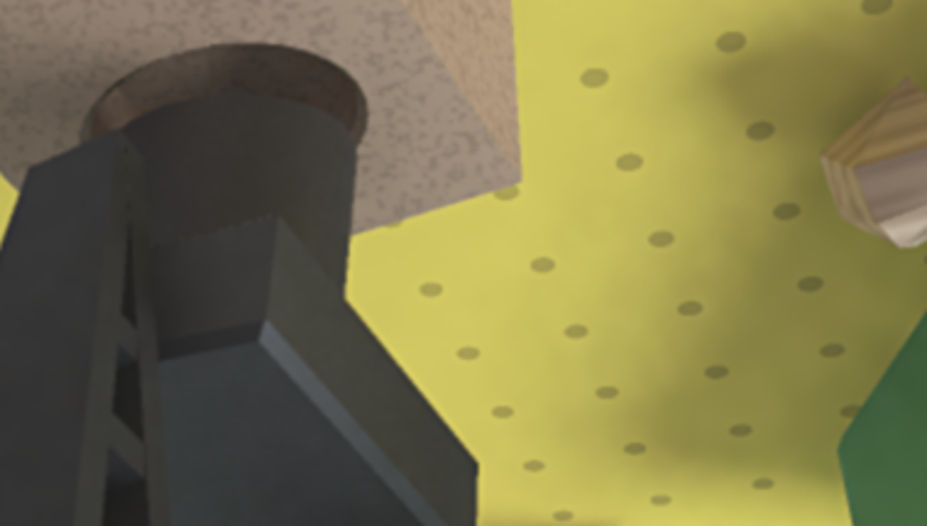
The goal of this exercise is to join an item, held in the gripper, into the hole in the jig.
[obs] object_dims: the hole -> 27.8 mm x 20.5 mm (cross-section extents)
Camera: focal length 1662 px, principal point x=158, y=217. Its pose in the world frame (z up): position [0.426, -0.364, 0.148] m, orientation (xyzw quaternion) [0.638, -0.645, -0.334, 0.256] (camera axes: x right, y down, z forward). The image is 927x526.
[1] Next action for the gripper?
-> Tilt the item's rear end 2.6 degrees right and 3.1 degrees closer to the camera, pivoting on its leading end. Move the item 0.5 mm left and 0.9 mm closer to the camera. Then slide it straight in.
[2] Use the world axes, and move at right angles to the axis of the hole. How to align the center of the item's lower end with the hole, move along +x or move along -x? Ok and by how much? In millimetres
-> 1.0 mm +x
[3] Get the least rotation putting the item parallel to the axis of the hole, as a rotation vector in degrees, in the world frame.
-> [3, 3, 0]
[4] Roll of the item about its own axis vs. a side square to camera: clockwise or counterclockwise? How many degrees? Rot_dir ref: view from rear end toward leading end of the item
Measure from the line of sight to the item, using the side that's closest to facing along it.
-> 35.0 degrees counterclockwise
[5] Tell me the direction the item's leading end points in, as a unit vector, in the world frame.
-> [0.05, -0.05, -1.00]
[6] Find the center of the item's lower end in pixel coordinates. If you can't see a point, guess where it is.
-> x=223, y=167
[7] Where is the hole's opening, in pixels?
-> x=220, y=133
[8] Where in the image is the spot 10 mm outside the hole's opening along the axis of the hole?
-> x=213, y=211
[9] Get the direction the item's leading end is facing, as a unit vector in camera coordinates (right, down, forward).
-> [0.14, -0.79, 0.60]
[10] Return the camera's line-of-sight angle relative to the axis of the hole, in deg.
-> 46.6
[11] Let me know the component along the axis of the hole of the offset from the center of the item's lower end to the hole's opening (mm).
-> 3.5
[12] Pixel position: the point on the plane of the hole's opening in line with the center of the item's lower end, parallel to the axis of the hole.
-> x=225, y=140
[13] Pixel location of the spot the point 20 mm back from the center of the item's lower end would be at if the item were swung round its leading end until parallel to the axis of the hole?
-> x=207, y=334
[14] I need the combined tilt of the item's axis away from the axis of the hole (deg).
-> 4.0
